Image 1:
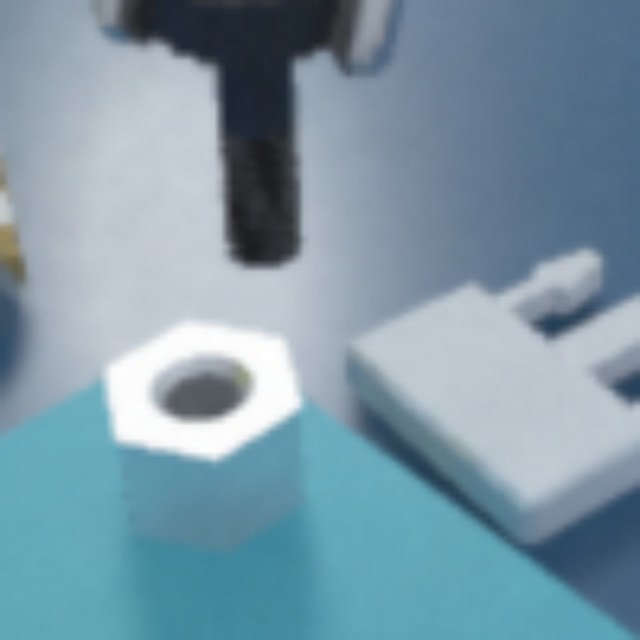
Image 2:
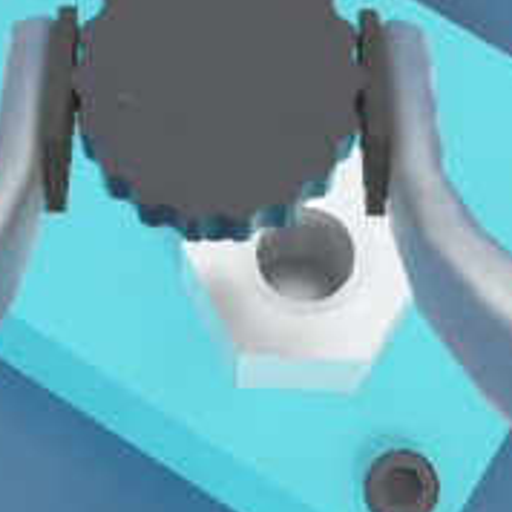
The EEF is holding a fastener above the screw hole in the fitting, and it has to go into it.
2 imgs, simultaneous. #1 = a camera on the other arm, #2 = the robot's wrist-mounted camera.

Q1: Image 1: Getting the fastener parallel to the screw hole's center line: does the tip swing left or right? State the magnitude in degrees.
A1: 1.6 deg right

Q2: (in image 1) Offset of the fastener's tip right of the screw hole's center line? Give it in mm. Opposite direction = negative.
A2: 7.7

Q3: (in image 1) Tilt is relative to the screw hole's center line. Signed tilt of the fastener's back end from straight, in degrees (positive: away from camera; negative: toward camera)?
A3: +2.2°
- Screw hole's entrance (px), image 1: (202, 387)
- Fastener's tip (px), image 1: (264, 249)
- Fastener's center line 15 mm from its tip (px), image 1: (257, 123)
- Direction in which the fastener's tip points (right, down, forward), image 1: [-0.02, 0.86, 0.51]
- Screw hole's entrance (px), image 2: (306, 249)
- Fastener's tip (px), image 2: (216, 194)
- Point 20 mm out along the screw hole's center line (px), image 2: (319, 185)
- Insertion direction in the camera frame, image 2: [-0.02, 0.37, 0.93]
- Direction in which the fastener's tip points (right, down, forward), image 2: [-0.01, 0.32, 0.95]
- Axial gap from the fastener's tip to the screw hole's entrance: 19.5 mm
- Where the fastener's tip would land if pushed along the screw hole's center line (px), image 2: (213, 255)
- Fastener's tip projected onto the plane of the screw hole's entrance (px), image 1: (276, 394)

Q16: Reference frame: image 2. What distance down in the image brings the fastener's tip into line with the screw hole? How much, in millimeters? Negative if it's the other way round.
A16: -0.6
